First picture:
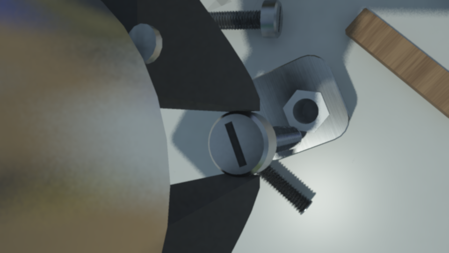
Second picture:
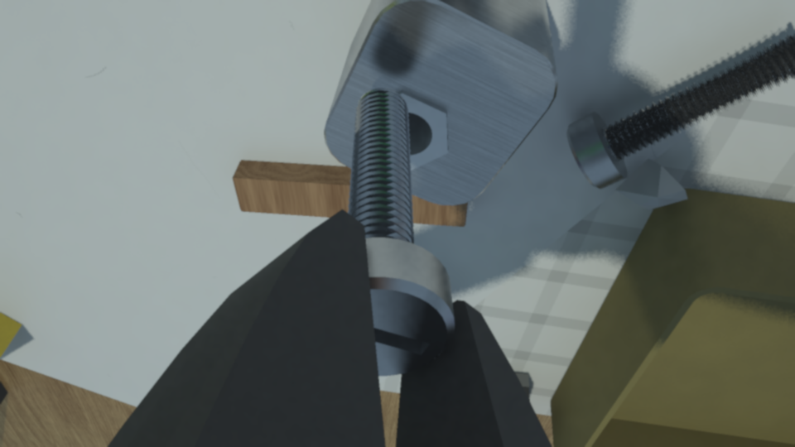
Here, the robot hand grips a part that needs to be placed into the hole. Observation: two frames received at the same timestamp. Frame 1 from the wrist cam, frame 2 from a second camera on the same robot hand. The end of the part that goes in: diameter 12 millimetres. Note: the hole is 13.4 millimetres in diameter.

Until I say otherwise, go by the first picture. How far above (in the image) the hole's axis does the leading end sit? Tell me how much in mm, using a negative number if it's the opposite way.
-13.3
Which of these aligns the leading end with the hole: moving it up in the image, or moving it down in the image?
up
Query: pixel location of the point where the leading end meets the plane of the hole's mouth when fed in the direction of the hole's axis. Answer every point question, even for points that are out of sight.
[293, 136]
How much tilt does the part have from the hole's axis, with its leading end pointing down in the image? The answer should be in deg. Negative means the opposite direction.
+2
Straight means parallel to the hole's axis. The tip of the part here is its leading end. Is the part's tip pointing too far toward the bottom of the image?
Yes
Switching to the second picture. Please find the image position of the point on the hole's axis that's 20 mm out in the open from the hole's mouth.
[397, 185]
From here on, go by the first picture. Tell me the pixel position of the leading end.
[290, 137]
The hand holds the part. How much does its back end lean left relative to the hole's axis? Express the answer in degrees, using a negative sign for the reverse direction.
+7
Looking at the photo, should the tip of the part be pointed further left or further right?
It should be pointed further left.
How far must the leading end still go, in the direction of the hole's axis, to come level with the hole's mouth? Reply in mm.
10.2 mm
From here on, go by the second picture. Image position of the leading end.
[382, 110]
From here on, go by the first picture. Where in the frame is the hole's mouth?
[305, 111]
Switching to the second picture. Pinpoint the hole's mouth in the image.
[405, 134]
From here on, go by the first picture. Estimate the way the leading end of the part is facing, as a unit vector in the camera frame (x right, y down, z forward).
[0.46, -0.01, 0.89]
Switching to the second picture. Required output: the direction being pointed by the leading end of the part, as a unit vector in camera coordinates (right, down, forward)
[-0.01, -0.66, 0.75]
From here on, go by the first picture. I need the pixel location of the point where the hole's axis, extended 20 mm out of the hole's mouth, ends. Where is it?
[300, 111]
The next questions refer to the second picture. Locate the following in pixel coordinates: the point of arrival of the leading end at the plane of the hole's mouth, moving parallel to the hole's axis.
[387, 86]
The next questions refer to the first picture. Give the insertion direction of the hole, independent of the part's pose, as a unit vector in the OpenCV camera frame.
[0.34, -0.05, 0.94]
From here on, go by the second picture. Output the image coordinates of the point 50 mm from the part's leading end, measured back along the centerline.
[379, 266]
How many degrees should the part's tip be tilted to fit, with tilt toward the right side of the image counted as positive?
6°
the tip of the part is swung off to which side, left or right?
left
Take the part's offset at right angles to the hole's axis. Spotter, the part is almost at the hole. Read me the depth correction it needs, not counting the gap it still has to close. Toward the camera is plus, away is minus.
-12.9 mm
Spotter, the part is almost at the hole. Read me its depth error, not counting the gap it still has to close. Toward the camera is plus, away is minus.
+12.9 mm
